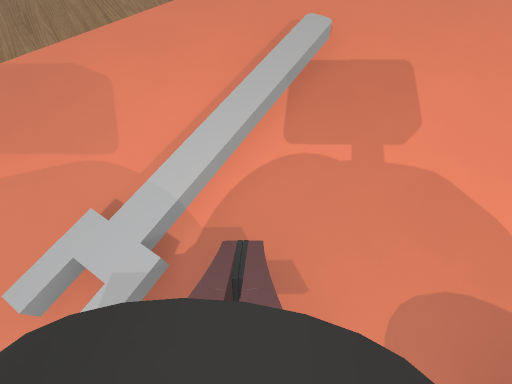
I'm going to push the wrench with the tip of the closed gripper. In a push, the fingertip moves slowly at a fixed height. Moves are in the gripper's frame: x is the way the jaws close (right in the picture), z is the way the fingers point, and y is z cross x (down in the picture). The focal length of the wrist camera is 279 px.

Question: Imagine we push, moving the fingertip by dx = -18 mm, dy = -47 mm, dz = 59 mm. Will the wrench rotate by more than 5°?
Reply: No.
